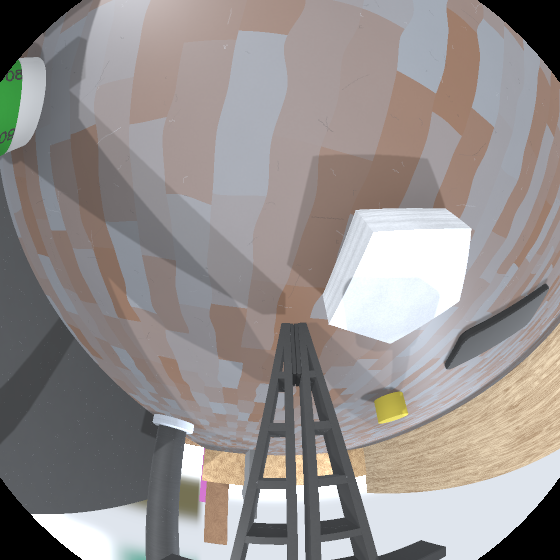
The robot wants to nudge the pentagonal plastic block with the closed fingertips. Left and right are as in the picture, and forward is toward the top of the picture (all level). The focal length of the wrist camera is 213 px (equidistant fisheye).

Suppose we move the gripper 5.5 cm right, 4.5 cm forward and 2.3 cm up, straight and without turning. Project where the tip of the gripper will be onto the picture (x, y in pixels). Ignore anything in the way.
[453, 298]

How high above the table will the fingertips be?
3.3 cm

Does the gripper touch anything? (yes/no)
yes

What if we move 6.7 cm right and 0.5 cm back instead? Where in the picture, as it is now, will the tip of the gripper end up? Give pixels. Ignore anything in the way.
[404, 330]

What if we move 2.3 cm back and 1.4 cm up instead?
[292, 376]
